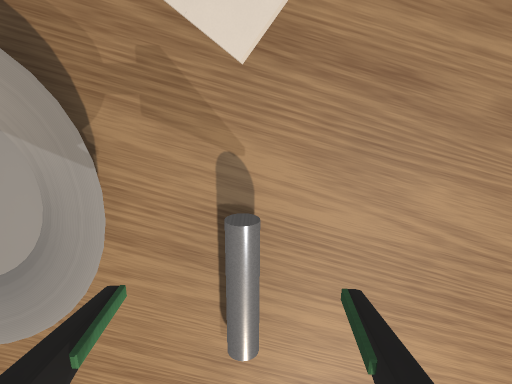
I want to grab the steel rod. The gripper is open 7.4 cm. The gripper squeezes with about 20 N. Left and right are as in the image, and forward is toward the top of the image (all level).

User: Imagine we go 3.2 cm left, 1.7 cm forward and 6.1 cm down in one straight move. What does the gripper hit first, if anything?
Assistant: Nothing
